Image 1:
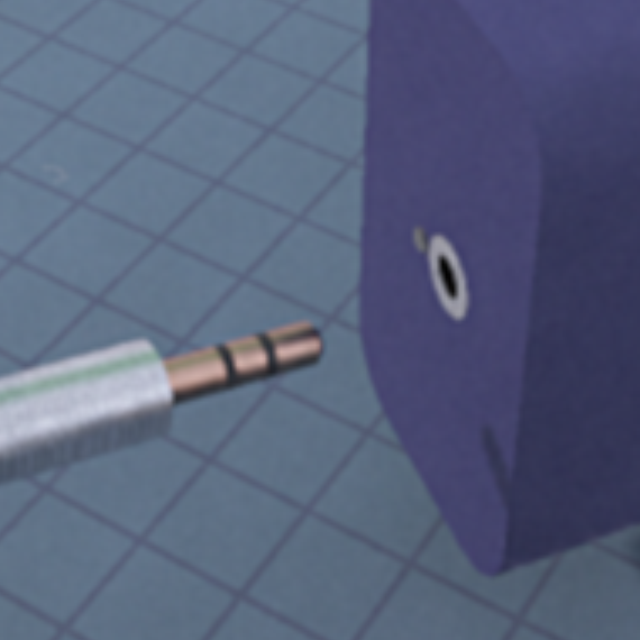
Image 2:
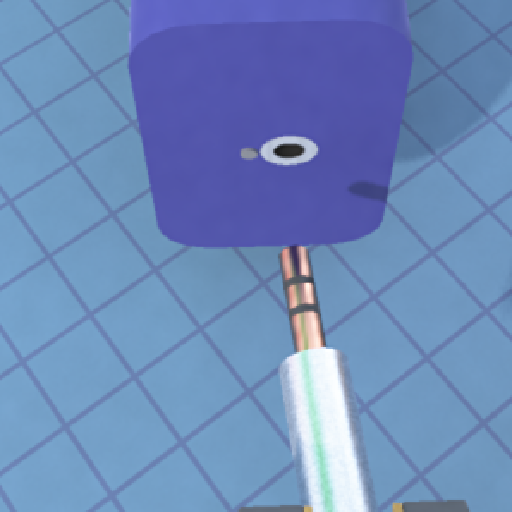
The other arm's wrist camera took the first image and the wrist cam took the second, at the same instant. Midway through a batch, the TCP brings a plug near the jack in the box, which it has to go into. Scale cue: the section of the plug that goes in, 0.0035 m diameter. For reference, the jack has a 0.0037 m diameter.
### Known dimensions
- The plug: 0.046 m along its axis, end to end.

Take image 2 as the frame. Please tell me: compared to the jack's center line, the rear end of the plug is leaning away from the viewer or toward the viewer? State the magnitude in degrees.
Toward, 7°
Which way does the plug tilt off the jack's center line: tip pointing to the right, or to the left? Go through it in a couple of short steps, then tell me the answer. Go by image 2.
Tip at x=293, y=250
20 mm back along its center line: x=323, y=419
If it were straight, that would be at x=302, y=429
The difference has a component of 21.0 px to the right
At about 9.76 px/mm, that's 21.0 / 9.76 = 2.2 mm
Its rear end leans asin(2.2 / 20) = 6° that way, so its tip points to the left
Final answer: Left
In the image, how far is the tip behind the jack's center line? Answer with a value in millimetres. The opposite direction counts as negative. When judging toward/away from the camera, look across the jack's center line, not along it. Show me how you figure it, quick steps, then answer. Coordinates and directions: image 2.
Image 2: tip at x=293, y=250, jack at x=289, y=150
Image 1: tip at x=315, y=341, jack at x=448, y=277
Let g be the gap along the axis, d the offset away from image 2's camera, and s the offset to the right in image 2
s ≈ -0.2 mm
In image 2 it looks 11.3 mm out along the axis: 0.88 g + 0.48 d = 11.3
In image 1 it looks 1.9 mm across the axis (down is positive): 0.7 d + 0.71 s = 1.9
Solving: g = 11.2 mm, d = 2.9 mm
Final answer: 2.9
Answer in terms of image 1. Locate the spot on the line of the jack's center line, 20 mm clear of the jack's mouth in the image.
x=210, y=346
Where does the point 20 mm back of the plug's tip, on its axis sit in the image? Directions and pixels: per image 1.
x=76, y=409
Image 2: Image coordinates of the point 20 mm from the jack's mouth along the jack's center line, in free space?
x=298, y=315
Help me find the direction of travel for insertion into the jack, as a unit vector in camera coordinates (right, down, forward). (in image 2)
[-0.03, -0.83, 0.55]
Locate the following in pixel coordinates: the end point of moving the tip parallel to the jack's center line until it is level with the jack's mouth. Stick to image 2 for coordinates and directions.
x=288, y=162
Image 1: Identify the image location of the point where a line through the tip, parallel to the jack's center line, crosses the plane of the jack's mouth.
x=446, y=302
